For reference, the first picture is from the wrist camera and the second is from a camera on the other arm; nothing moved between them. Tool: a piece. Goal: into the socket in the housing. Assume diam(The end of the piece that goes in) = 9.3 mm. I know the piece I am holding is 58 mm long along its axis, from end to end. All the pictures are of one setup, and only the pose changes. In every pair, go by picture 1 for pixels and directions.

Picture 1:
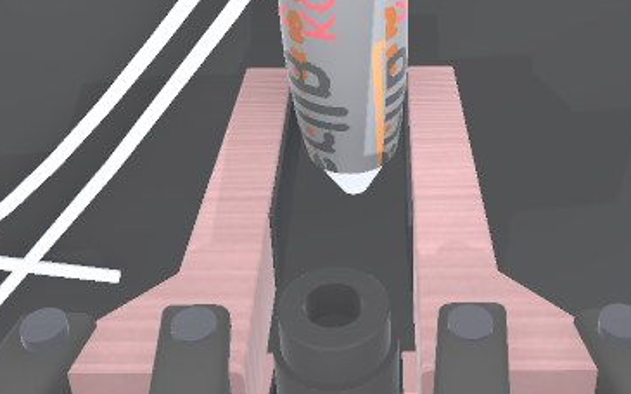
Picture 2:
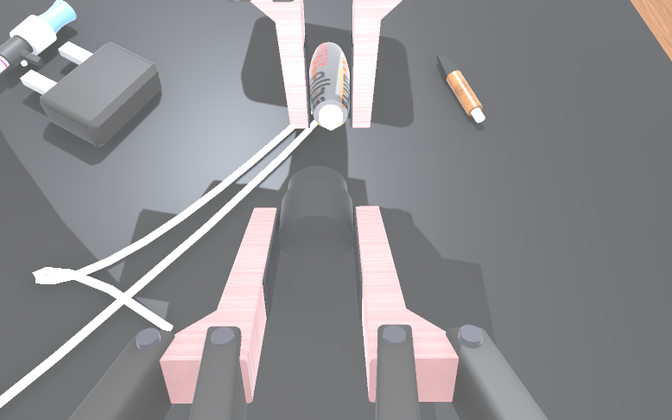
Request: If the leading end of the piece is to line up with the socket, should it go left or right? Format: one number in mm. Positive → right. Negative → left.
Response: -4.5

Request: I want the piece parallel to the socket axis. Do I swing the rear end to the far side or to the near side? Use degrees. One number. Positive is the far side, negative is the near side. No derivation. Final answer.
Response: 0

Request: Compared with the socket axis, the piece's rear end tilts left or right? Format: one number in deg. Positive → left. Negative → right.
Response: 1
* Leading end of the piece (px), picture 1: (354, 185)

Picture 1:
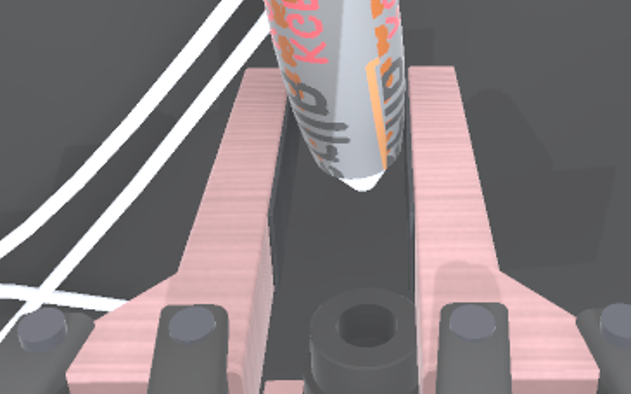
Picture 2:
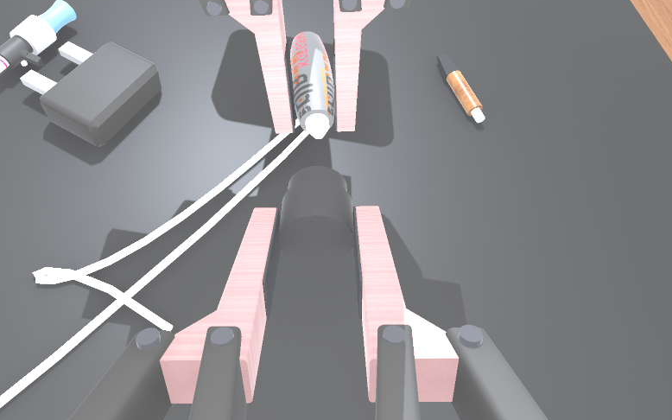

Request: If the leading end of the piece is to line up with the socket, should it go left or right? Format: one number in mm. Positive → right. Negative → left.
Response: 0.0

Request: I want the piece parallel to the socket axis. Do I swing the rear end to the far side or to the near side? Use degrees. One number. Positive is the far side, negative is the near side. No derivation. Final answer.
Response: 11

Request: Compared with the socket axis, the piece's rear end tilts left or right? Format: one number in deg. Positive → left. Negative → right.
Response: 6
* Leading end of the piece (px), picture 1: (363, 181)
